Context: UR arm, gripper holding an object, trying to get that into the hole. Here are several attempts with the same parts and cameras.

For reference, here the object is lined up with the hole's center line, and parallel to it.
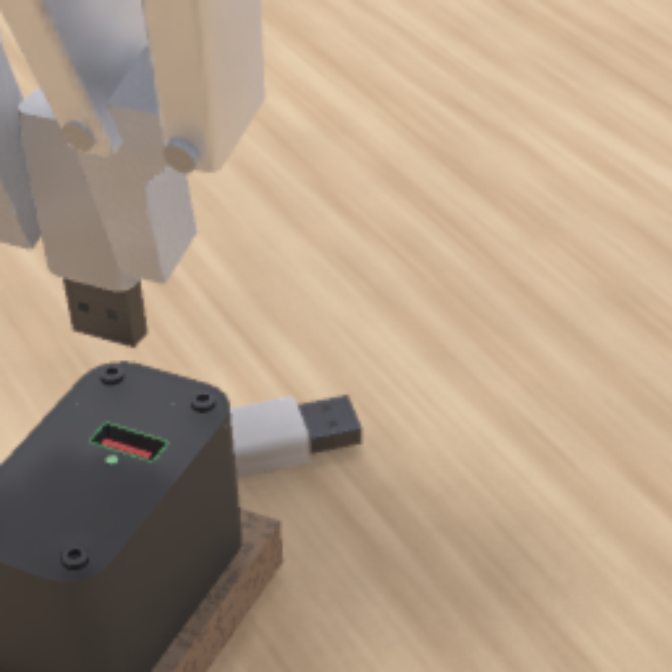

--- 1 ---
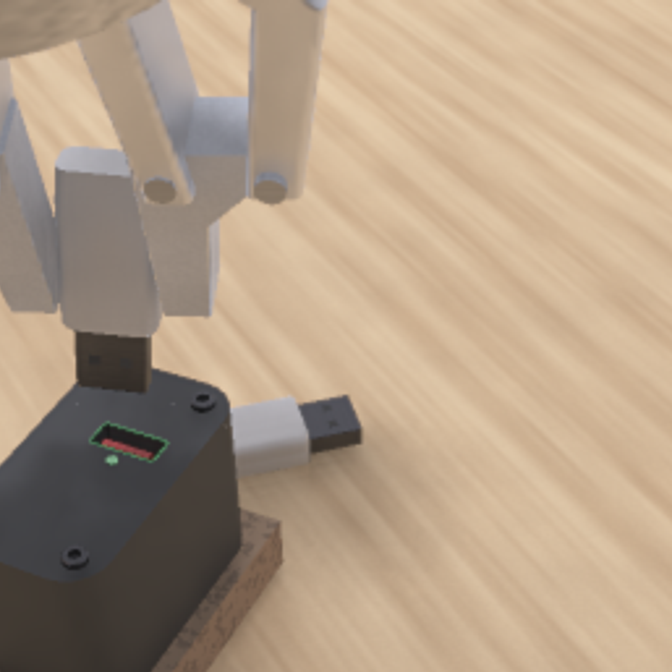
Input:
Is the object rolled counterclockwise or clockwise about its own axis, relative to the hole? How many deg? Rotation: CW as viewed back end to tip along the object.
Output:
counterclockwise, 20.0°
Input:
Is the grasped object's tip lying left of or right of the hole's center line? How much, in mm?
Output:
left, 0.8 mm
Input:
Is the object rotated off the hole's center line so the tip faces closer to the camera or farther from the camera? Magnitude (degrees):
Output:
closer, 4.0°
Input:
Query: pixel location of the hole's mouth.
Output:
(128, 441)
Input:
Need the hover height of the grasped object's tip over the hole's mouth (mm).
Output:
12.0 mm
